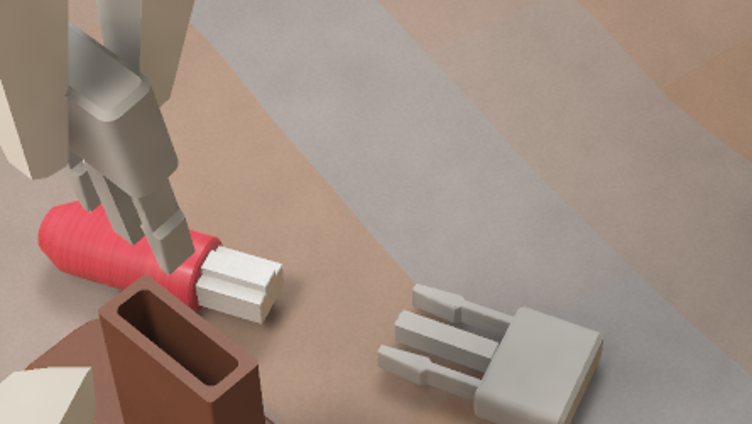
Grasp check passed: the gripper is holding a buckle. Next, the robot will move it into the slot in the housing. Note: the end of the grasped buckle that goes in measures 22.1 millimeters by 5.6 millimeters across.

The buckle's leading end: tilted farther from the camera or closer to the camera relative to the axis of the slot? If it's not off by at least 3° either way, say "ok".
Farther
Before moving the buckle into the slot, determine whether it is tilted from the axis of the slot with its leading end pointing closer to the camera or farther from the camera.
Farther
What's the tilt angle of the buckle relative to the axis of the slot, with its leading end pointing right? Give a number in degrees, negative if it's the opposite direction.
7
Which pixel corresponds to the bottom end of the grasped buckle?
(137, 228)
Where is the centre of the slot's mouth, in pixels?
(176, 336)
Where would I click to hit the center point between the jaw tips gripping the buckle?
(92, 138)
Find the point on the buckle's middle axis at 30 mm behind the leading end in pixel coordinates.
(86, 105)
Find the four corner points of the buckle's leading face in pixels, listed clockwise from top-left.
(80, 205), (107, 182), (196, 250), (169, 275)
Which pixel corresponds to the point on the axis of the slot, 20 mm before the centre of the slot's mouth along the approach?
(162, 257)
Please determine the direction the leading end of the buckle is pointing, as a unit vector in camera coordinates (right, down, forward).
[0.10, 0.55, 0.83]
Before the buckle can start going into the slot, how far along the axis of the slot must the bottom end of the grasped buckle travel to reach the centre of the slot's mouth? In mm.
27.7 mm
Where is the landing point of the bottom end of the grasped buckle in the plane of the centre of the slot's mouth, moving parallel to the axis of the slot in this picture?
(159, 339)
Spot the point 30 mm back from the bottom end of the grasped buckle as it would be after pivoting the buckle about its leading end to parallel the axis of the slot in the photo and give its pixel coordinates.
(110, 84)
